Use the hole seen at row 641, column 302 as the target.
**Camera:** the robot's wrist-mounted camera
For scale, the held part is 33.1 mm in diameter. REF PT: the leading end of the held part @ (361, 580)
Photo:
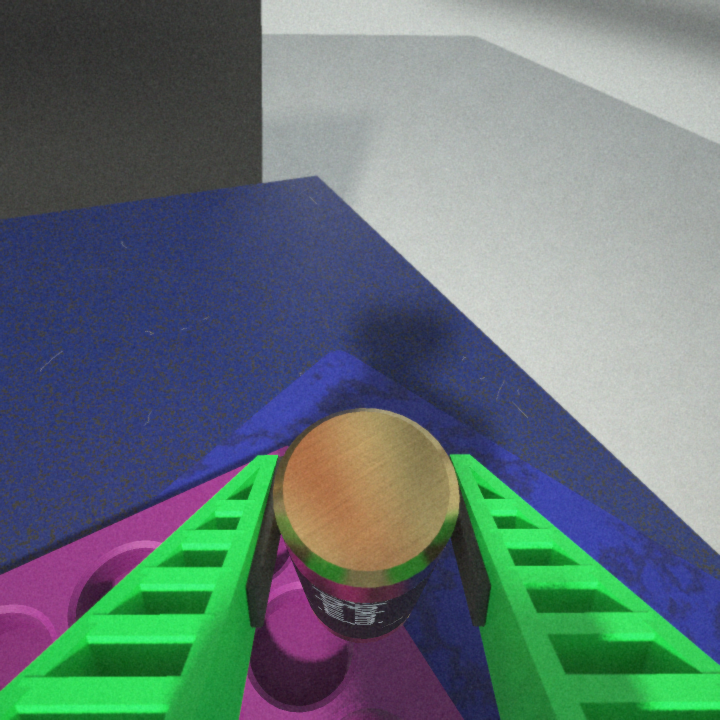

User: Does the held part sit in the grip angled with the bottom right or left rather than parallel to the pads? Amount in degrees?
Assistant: 0 degrees
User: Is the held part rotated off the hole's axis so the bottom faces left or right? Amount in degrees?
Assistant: 5 degrees right
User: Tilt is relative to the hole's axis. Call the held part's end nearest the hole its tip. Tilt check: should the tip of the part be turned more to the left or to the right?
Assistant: left
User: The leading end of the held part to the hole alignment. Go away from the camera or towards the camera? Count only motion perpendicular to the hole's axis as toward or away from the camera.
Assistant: towards
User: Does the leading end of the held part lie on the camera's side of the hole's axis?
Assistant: no
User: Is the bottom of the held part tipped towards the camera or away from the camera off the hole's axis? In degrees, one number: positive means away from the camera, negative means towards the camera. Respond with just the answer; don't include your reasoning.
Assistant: 9
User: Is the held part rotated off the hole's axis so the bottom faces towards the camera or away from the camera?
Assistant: away
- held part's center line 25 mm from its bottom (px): (362, 557)
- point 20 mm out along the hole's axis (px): (305, 624)
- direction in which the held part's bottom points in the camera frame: [0.00, 0.60, 0.80]
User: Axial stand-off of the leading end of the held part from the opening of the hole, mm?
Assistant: Can't tell exactly when looking along the axis: probably 34 to 54 mm. A side view would settle it.
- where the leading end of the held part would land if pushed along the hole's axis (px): (344, 624)
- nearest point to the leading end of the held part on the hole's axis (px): (310, 599)
